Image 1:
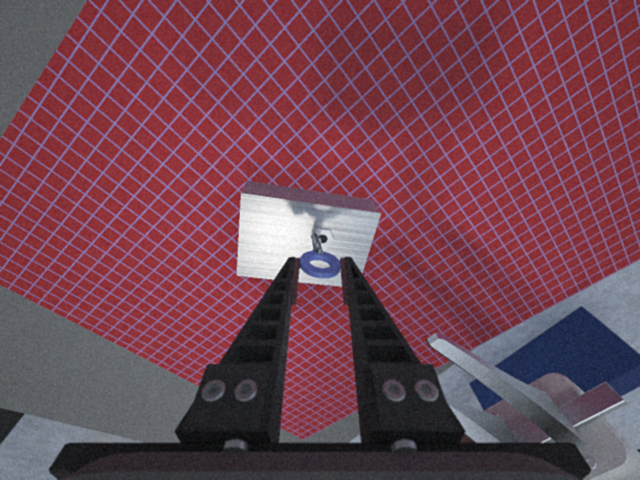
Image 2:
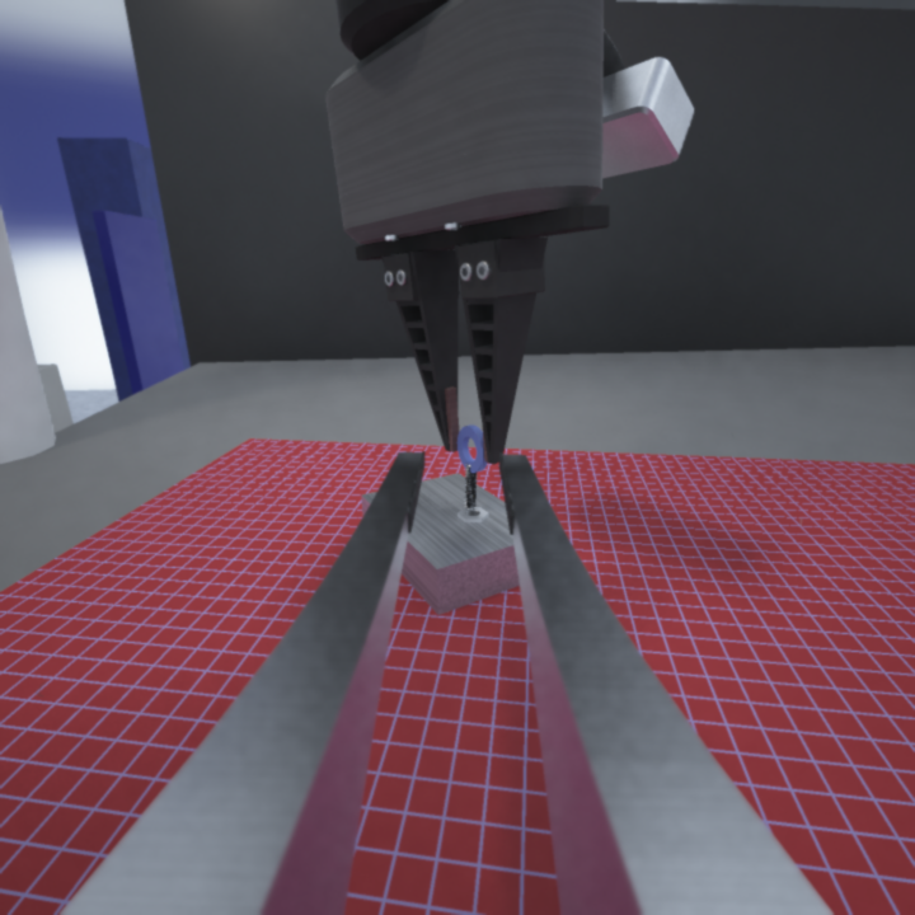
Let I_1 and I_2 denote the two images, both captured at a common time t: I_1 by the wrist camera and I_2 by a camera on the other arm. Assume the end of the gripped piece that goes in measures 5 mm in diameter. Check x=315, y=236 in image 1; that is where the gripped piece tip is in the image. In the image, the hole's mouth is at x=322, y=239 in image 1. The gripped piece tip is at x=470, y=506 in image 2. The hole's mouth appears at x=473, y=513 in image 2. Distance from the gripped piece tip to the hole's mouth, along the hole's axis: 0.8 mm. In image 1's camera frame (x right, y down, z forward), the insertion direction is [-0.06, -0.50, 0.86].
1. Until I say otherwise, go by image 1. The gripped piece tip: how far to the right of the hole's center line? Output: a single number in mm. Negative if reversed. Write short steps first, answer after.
Tip at x=315, y=236, hole at x=322, y=239
Gap along the axis ≈ 0.8 mm
Pushed straight in, it lands at x=315, y=236
Its miss has a component of 6.8 px to the left
Scale that way ≈ 1.84 px/mm
Offset = 6.8 / 1.84 = 3.7 mm
Final answer: -3.7
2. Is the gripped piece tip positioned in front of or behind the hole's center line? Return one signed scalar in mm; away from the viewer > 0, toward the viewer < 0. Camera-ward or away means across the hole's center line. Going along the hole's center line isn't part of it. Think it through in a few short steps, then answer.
Image 1: tip at x=315, y=236, hole at x=322, y=239
Image 2: tip at x=470, y=506, hole at x=473, y=513
Let g be the gap along the axis, d the offset away from image 1's camera, and s the offset to the right in image 1
s ≈ -3.7 mm
In image 1 it looks -1.7 mm out along the axis: 0.51 g + 0.86 d + 0.02 s = -1.7
In image 2 it looks 2.6 mm out along the axis: 0.9 g - 0.33 d - 0.29 s = 2.6
Solving: g = 0.8 mm, d = -2.4 mm
Final answer: -2.4
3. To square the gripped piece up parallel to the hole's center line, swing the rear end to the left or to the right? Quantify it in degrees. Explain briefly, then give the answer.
Tip at x=315, y=236
30 mm back along its center line: x=320, y=268
If it were straight, that would be at x=318, y=269
The difference has a component of 2.4 px to the right
At about 2.21 px/mm, that's 2.4 / 2.21 = 1.1 mm
Its rear end leans asin(1.1 / 30) = 2° that way, so its tip points to the left
Final answer: 2 degrees left
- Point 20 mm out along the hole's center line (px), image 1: x=325, y=259
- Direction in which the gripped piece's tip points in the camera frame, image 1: [-0.10, -0.49, 0.87]
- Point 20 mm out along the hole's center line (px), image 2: x=473, y=468
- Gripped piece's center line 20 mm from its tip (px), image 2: x=471, y=462
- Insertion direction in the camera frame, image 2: [0.01, 0.94, 0.35]
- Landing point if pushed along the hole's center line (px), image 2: x=470, y=508
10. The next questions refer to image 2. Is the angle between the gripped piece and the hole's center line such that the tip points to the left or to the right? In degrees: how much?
2 degrees left
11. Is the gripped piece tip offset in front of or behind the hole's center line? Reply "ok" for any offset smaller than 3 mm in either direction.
Behind
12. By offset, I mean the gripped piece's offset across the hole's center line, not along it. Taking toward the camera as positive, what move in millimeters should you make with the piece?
4.2 mm
